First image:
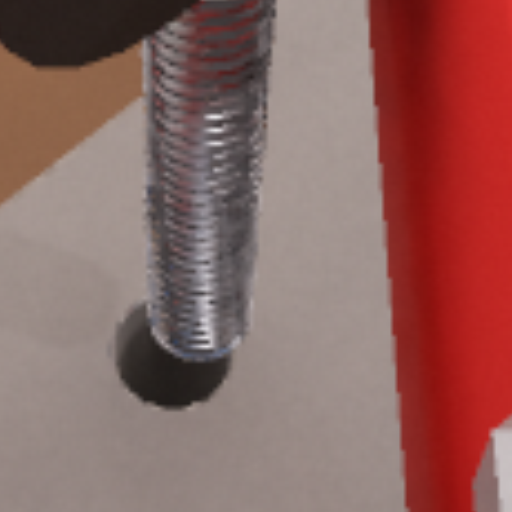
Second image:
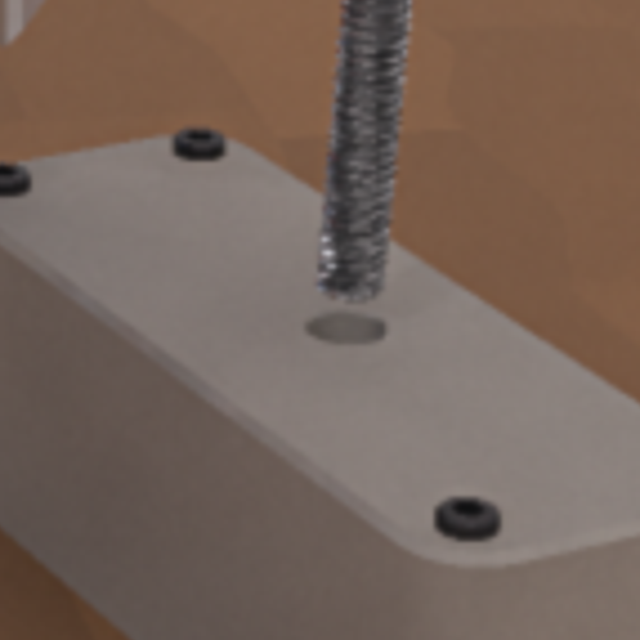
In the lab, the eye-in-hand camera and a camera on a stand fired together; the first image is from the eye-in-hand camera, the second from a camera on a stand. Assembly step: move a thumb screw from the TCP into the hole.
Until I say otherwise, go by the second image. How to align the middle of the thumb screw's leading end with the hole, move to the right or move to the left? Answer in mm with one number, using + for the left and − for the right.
0.0
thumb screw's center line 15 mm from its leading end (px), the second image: (365,122)
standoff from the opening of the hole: 4.2 mm
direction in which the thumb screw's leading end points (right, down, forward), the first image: [0.00, 0.66, 0.75]
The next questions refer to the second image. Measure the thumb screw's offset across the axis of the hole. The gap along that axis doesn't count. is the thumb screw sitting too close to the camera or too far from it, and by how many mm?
too close to the camera, 1.5 mm
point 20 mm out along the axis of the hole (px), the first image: (172,186)
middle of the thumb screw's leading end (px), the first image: (199,314)
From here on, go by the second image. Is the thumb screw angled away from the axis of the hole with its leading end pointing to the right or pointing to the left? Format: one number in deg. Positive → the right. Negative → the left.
-2
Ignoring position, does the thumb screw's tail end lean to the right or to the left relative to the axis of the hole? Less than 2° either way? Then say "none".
right
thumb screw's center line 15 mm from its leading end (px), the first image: (203,176)
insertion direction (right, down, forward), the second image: [-0.01, 0.95, 0.32]
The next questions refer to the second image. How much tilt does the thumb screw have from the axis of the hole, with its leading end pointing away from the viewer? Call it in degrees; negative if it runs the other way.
+1
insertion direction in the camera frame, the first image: [0.00, 0.62, 0.78]
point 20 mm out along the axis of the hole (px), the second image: (357,105)
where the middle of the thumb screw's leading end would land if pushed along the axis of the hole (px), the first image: (198,344)
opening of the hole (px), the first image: (172,349)
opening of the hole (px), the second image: (347,327)
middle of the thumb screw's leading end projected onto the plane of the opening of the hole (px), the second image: (347,334)
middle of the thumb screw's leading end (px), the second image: (349,288)
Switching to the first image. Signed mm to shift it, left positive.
1.5 mm
